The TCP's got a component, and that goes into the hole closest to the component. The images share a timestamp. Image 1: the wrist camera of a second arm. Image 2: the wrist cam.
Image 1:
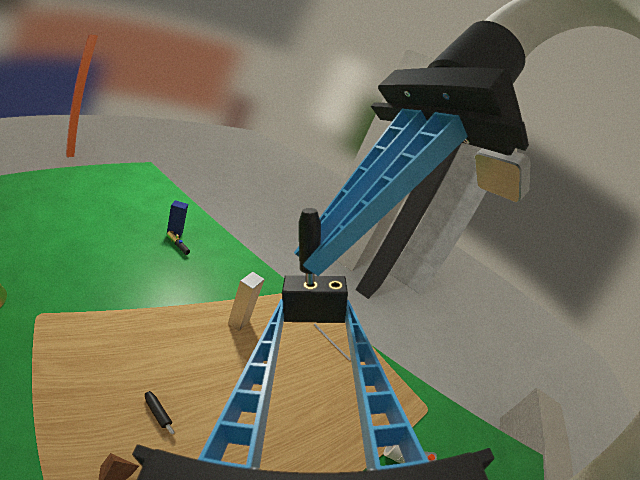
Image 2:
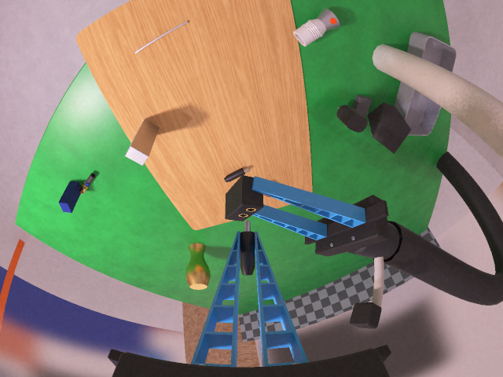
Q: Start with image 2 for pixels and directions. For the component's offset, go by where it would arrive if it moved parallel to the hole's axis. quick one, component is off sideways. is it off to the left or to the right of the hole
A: to the right

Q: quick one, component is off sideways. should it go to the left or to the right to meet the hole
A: to the left

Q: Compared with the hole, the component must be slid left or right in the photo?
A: Left

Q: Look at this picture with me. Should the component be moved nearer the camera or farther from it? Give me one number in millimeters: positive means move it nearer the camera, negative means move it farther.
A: +2.0 mm

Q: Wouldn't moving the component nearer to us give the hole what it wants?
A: Yes

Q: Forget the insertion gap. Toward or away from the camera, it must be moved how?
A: Toward the camera
